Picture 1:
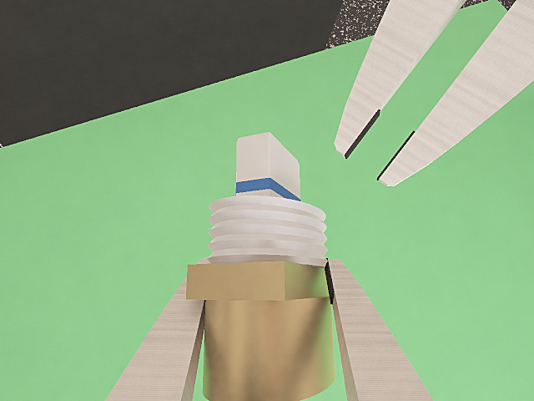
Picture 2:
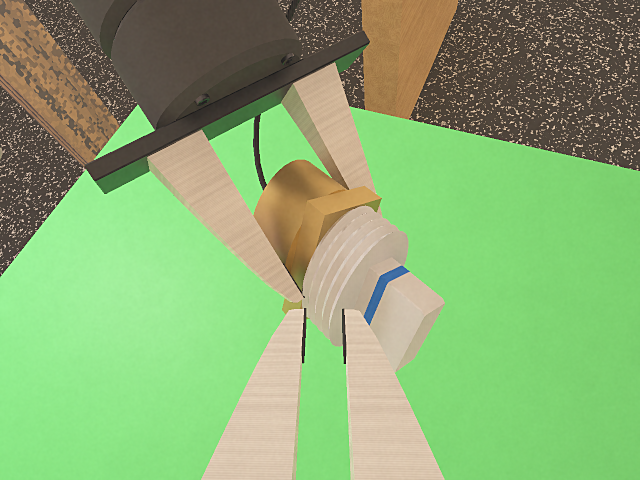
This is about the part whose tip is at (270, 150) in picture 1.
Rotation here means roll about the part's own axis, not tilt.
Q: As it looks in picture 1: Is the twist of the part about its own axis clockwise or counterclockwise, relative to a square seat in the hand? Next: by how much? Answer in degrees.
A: Counterclockwise, 23 degrees
